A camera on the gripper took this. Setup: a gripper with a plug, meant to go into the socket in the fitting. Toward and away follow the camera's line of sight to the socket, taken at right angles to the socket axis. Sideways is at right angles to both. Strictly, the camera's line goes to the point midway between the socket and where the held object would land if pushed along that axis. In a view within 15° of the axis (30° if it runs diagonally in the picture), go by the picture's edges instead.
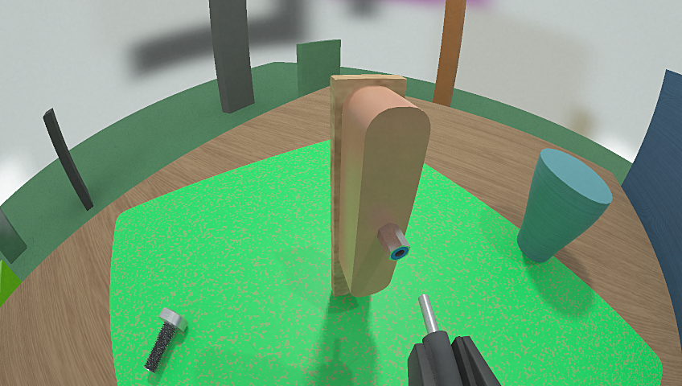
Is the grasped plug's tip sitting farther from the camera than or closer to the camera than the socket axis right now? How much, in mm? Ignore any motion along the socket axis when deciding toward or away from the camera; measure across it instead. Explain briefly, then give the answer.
Leading end at (422, 296), socket at (399, 253)
Gap along the axis ≈ 21.4 mm
Pushed straight in, it lands at (399, 253)
Its miss has a component of 0.0 px closer to the camera
Scale that way ≈ 1.22 px/mm
Offset = 0.0 / 1.22 = 0.0 mm
Answer: 0.0 mm
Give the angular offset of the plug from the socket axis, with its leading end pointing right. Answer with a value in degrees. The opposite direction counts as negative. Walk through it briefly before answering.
Leading end at (422, 296)
30 mm back along its center line: (443, 369)
If it were straight, that would be at (459, 367)
The difference has a component of 14.9 px left
At about 3.28 px/mm, that's 14.9 / 3.28 = 4.5 mm
Its tail end leans asin(4.5 / 30) = 9° that way, so its leading end points right
Answer: 9
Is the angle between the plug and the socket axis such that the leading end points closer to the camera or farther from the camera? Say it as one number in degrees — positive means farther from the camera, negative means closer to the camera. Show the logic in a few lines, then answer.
If it were straight, the plug would be seen about 71° from end-on
It's seen about 54° from end-on
Its tail end leans 71 - 54 = 17° closer to the camera, so its leading end points farther from the camera
Answer: 17
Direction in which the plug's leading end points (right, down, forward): [0.00, -0.46, 0.89]
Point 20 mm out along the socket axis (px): (421, 293)
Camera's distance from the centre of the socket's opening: 10.5 cm
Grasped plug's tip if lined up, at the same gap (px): (422, 296)
